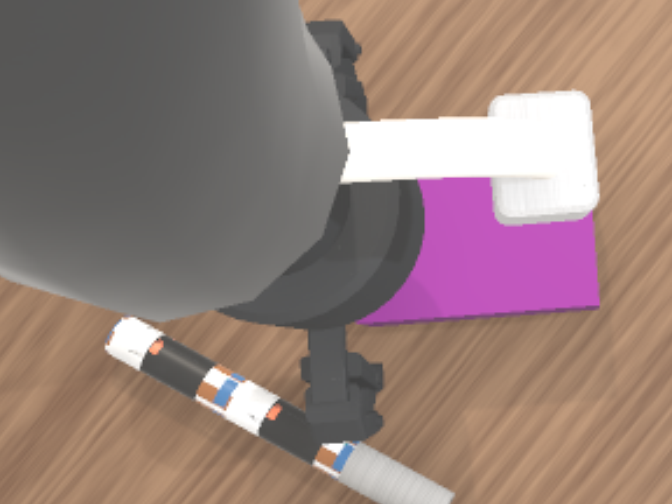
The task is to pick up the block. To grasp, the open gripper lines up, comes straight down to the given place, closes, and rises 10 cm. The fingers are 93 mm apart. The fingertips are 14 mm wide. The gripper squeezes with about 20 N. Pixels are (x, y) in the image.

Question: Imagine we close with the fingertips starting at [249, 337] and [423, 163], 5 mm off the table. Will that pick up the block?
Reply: No.
